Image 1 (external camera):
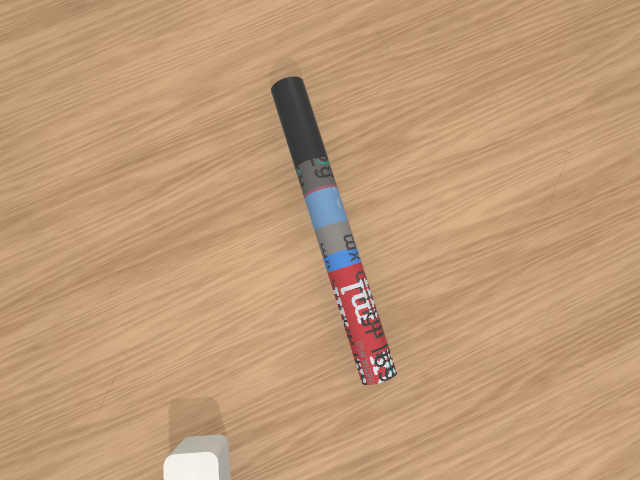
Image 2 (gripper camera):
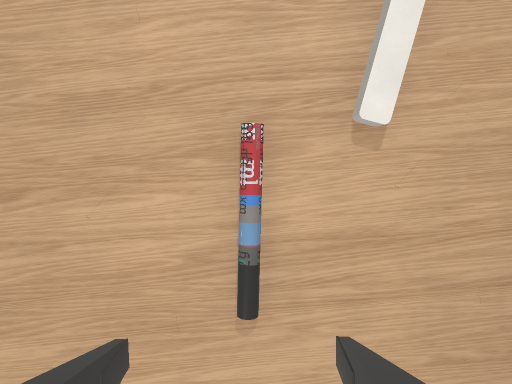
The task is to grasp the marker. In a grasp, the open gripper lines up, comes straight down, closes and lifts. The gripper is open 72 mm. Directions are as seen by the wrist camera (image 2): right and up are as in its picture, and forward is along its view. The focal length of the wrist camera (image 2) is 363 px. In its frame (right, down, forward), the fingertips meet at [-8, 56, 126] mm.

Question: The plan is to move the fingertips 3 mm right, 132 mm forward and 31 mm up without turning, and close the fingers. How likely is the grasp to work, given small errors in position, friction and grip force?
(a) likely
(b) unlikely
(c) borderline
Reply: c

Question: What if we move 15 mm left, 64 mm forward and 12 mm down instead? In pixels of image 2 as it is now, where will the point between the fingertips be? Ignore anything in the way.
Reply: [211, 321]

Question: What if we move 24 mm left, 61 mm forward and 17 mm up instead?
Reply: [192, 266]
